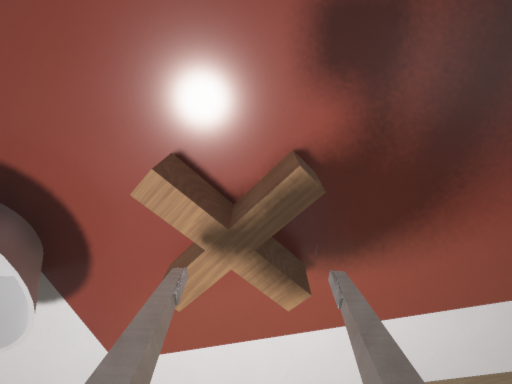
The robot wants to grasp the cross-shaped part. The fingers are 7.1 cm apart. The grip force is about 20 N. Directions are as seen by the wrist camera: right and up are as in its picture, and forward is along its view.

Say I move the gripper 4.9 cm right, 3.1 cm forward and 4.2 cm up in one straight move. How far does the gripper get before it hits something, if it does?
About 4.3 cm

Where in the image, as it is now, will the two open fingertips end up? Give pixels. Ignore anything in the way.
(279, 189) and (391, 191)

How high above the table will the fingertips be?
1.3 cm
